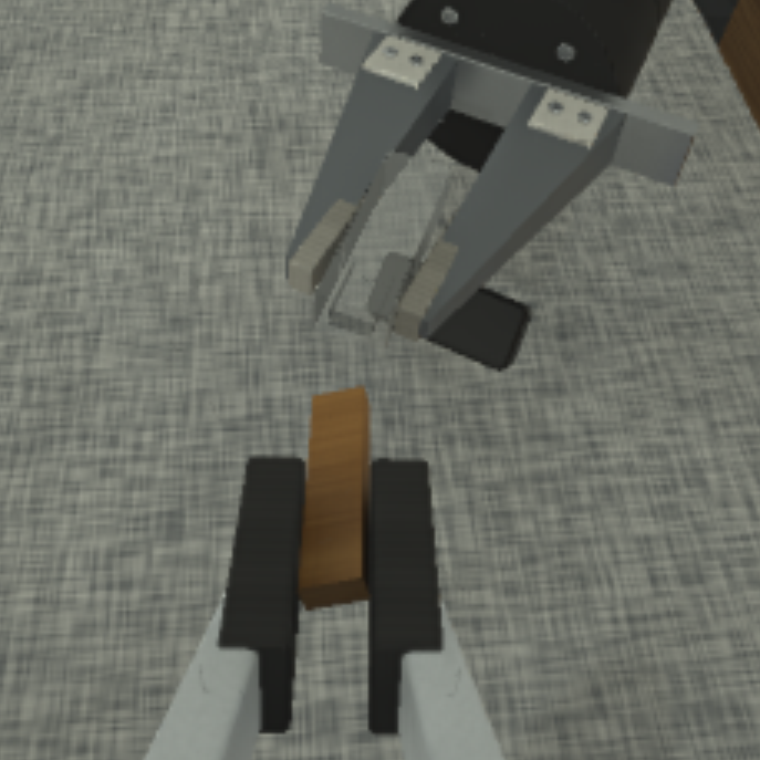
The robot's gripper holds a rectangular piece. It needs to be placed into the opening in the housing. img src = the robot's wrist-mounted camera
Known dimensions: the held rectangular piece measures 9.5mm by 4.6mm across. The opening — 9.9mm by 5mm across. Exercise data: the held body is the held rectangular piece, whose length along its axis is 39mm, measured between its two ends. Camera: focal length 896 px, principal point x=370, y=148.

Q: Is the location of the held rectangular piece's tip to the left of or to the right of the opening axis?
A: Right

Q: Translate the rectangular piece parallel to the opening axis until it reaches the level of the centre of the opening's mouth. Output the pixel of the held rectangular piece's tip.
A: x=388, y=292

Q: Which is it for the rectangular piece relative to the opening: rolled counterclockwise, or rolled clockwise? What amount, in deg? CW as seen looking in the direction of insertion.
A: Can't tell exactly from this view: somewhere between 15.0° counterclockwise and 44.0° counterclockwise. A closer look or another angle would help.

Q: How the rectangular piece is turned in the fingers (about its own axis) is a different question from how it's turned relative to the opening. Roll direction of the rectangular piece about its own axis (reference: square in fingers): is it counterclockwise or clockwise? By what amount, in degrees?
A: Unclear from this view: somewhere between 3.0° clockwise and 27.0° counterclockwise. I'd look again from closer, or from another side.

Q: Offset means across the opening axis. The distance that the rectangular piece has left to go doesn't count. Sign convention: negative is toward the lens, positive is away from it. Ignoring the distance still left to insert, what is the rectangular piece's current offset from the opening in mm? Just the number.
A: -14.8

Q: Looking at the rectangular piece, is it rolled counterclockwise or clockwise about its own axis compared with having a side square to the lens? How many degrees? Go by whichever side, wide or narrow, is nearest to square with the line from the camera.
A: Hard to tell from this view: probably between 11.0° counterclockwise and 41.0° counterclockwise. A closer look or another angle would help.

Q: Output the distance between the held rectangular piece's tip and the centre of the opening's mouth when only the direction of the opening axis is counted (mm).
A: 26.7 mm

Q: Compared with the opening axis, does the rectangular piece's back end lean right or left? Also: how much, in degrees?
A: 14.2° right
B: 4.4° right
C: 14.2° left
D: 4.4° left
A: A

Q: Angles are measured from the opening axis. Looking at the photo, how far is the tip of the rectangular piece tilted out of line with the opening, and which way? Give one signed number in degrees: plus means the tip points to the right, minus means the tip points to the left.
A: -14.2°

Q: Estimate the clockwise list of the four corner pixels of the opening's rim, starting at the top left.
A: x=328, y=308, x=372, y=322, x=371, y=337, x=327, y=323

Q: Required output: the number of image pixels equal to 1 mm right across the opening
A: 4.7

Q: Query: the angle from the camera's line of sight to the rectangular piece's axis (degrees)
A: 41.5°

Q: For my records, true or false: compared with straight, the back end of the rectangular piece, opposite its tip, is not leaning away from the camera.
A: True

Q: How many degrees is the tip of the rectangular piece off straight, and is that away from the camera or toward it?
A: 19.4°, away from the camera

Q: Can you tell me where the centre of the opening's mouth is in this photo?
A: x=349, y=323
